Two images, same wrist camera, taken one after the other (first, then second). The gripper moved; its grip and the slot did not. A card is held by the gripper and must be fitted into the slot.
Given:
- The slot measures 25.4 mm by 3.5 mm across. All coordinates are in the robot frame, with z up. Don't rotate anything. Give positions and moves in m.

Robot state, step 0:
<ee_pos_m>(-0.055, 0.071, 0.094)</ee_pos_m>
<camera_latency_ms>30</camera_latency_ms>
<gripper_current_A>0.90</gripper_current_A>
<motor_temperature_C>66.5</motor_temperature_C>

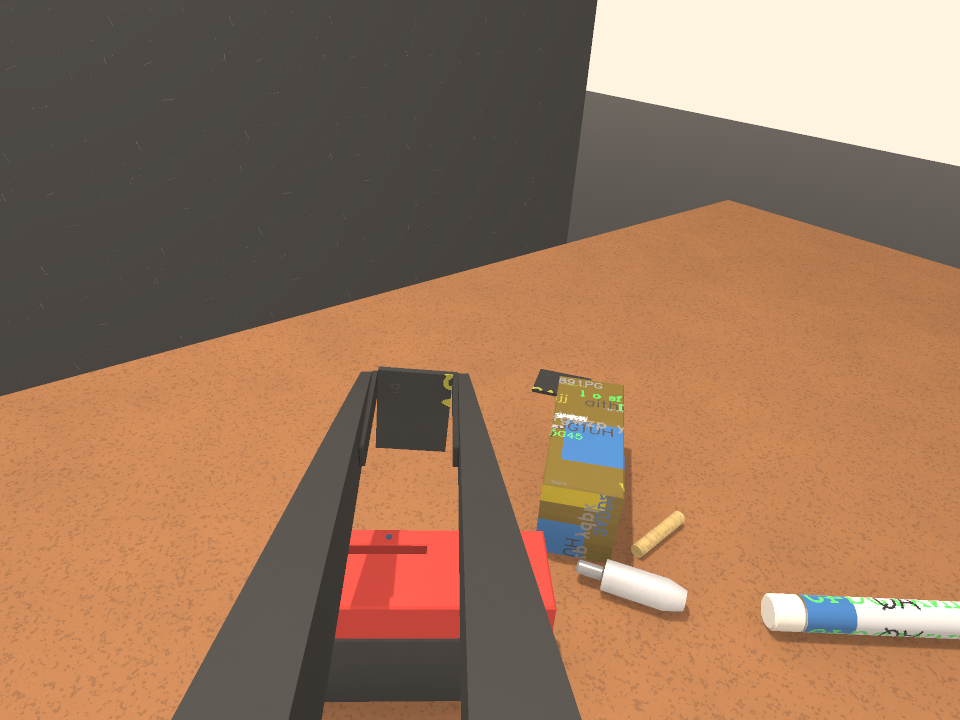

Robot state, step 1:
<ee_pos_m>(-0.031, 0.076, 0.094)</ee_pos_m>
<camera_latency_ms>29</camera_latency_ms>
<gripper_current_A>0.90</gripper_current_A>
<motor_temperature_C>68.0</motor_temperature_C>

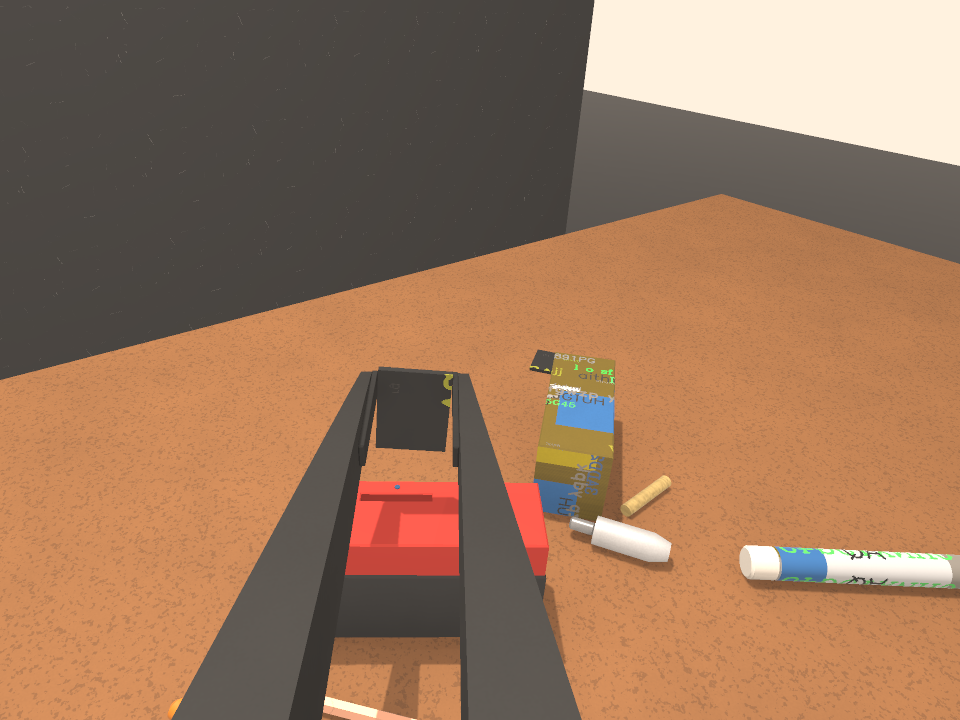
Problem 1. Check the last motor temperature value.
68.0 C
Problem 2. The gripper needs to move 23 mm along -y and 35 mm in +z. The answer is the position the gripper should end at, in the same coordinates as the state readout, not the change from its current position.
(-0.031, 0.053, 0.129)
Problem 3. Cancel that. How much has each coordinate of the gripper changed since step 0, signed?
(0.024, 0.005, 0.000)
